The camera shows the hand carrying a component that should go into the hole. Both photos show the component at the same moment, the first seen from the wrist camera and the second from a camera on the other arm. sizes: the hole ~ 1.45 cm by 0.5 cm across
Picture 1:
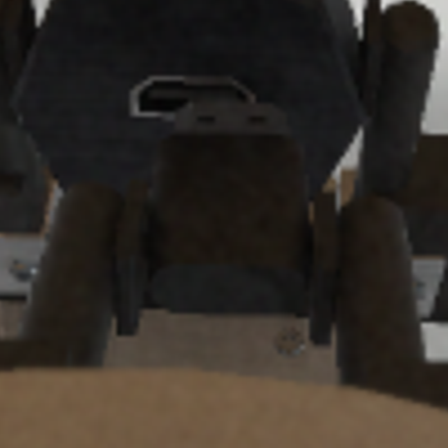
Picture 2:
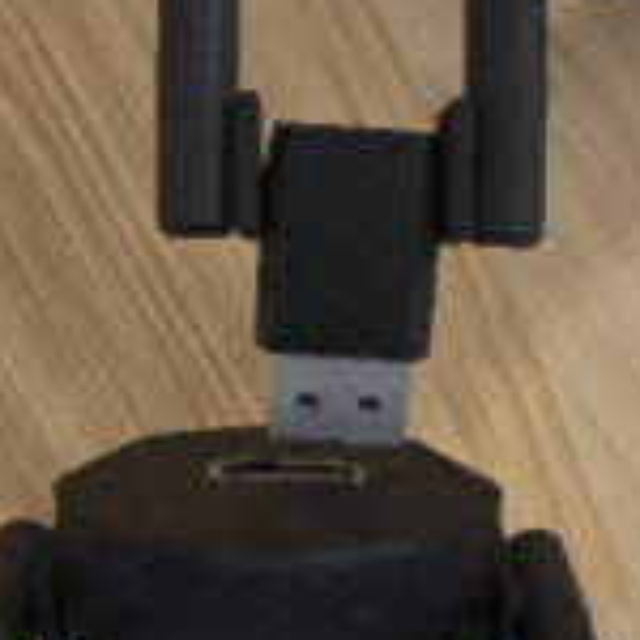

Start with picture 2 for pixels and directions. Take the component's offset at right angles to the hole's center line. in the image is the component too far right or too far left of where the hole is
too far right
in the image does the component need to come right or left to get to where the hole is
left
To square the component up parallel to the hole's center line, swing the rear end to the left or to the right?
left
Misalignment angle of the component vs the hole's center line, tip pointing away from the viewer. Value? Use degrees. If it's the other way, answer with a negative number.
0
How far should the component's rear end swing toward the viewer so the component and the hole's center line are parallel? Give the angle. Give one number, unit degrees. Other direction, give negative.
0
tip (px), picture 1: (231, 115)
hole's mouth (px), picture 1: (193, 98)
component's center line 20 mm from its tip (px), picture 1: (230, 216)
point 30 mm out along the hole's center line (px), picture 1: (172, 250)
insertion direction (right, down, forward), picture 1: [0.04, -0.67, 0.74]
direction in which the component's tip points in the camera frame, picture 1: [0.00, -0.68, 0.74]
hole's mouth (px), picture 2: (287, 469)
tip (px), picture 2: (335, 436)
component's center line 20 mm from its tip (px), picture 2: (348, 245)
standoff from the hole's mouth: 3.6 mm
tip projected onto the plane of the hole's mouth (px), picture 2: (334, 470)
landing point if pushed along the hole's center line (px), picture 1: (232, 99)
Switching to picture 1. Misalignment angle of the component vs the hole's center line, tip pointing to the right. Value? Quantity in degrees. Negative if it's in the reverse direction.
-2
